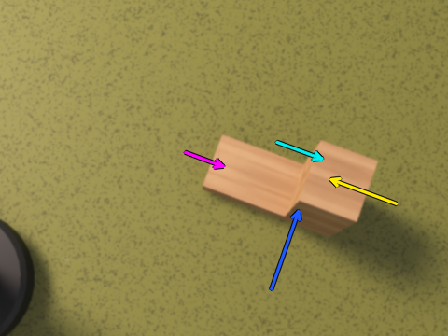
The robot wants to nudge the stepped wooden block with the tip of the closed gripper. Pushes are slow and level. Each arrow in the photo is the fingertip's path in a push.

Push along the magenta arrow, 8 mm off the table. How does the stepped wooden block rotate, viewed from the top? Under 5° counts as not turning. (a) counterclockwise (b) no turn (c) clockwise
b
